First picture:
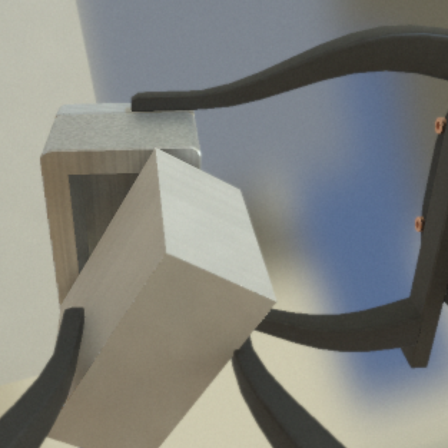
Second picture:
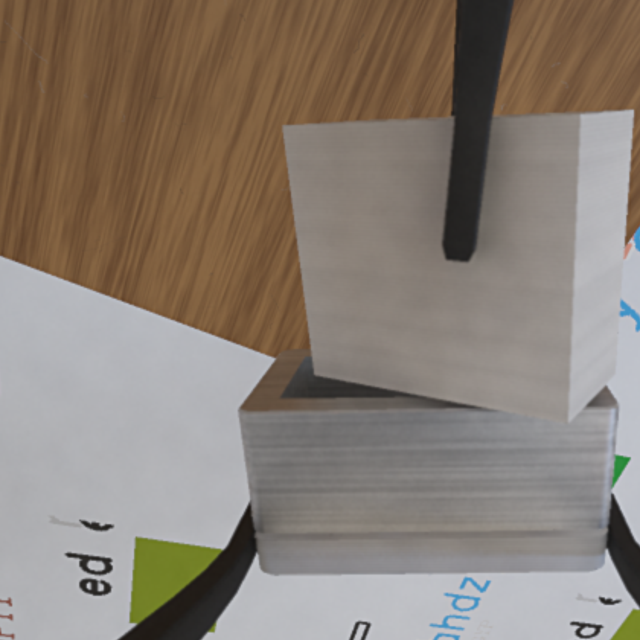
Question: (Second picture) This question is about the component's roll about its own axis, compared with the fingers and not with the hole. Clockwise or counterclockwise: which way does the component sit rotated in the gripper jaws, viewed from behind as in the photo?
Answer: Clockwise

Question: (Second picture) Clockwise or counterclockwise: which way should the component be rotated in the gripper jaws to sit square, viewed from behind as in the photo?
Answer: Counterclockwise

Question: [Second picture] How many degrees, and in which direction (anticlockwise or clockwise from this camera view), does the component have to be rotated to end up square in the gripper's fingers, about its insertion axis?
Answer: 31°, anticlockwise

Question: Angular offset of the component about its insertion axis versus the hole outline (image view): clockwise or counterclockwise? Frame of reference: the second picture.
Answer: clockwise

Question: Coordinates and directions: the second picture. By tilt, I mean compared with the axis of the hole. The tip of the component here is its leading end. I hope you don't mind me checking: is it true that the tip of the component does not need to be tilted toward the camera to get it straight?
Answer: No

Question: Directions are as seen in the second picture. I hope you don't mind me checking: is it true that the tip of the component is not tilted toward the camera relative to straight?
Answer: Yes

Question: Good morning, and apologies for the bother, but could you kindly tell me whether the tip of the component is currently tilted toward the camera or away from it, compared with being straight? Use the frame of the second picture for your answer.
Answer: Away

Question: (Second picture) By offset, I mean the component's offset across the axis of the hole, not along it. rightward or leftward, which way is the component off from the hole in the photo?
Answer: rightward

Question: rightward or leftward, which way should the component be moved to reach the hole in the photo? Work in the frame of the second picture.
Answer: leftward

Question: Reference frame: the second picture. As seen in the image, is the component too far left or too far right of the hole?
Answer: Too far right

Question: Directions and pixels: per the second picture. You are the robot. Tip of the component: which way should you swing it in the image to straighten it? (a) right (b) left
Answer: b

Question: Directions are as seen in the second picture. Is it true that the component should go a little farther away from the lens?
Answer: Yes

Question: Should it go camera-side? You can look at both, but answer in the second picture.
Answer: No.

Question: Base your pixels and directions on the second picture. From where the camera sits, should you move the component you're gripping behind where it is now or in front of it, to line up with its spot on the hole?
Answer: Behind
